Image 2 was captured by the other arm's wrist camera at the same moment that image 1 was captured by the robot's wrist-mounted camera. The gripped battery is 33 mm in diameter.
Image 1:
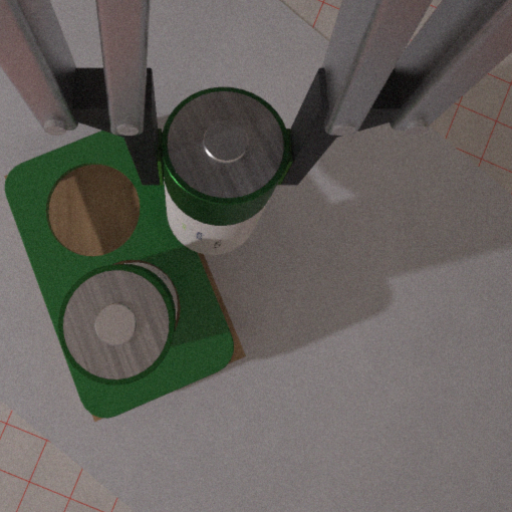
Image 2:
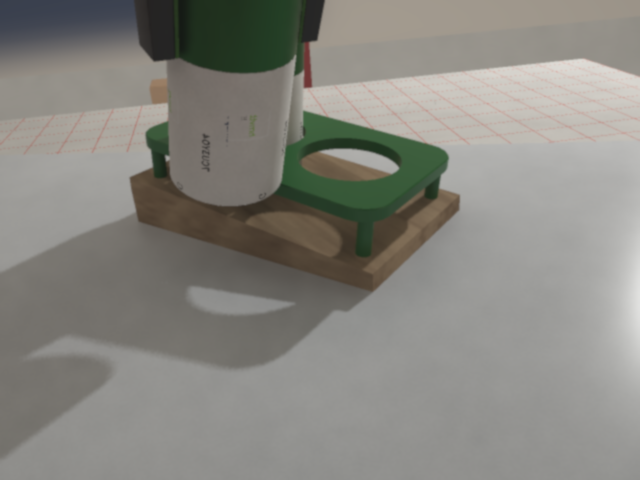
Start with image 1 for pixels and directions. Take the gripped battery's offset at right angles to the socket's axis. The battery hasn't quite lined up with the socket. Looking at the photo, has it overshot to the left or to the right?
It has overshot to the right.

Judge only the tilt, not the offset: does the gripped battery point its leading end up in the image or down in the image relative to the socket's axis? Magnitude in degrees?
11° down

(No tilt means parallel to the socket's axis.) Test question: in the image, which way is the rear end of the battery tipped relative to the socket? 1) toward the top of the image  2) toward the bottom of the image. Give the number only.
1

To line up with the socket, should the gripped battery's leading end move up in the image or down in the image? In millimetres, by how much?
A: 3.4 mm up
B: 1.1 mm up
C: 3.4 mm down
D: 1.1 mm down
B

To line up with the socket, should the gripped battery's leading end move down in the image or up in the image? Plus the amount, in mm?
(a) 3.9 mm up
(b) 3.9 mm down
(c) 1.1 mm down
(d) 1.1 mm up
d
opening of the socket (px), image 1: (92, 208)
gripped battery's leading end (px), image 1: (211, 210)
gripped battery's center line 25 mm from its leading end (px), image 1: (216, 188)
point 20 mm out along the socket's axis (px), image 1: (82, 203)
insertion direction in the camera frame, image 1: [0.01, 0.15, 0.99]
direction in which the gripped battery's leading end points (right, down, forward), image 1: [0.00, 0.34, 0.94]
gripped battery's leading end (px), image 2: (226, 172)
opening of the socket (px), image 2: (349, 157)
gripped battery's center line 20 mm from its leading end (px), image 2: (229, 113)
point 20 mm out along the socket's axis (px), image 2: (353, 99)
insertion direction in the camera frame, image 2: [-0.03, 0.85, 0.52]
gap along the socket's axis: 4.2 mm
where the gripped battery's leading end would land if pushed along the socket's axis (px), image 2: (227, 185)
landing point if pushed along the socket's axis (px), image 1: (211, 211)

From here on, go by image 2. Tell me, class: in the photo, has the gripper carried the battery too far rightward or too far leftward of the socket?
It has carried it too far leftward.

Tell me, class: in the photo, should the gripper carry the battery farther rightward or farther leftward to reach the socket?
It should carry it farther rightward.

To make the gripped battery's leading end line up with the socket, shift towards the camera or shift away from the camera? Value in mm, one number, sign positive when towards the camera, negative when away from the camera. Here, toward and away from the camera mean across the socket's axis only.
-22.0

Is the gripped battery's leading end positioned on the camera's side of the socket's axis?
yes
